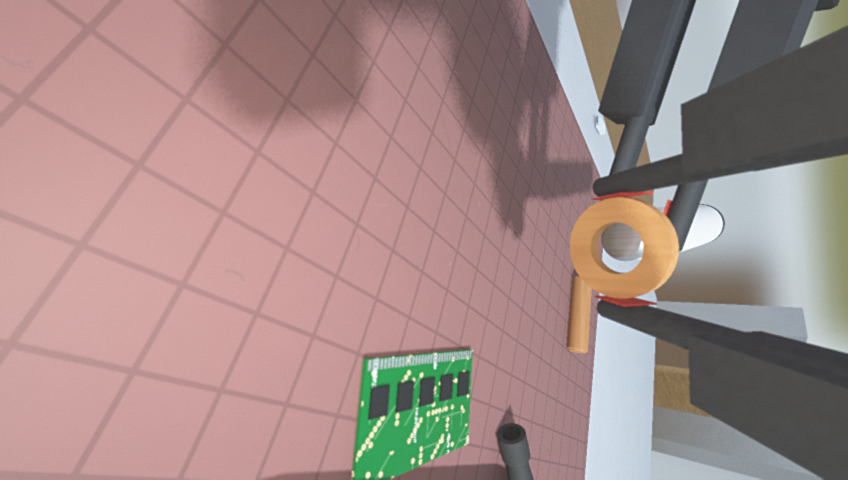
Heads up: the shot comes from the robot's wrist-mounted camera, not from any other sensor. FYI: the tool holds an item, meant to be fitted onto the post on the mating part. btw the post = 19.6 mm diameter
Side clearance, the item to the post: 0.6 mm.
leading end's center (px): [622, 247]
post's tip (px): [621, 239]
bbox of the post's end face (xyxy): [603, 221, 641, 257]
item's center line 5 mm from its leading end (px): [616, 247]
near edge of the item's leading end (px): [677, 235]
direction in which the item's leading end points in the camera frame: [0.81, -0.04, 0.59]
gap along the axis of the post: 10 mm
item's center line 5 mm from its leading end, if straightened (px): [617, 248]
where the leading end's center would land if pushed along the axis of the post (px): [632, 245]
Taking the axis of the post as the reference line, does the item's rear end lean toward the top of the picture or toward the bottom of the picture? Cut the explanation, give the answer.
up
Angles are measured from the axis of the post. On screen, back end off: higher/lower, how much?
Higher, 4°
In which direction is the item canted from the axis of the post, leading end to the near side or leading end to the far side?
near side
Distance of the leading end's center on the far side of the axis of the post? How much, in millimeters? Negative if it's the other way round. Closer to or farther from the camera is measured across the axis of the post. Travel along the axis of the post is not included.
-4
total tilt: 5°
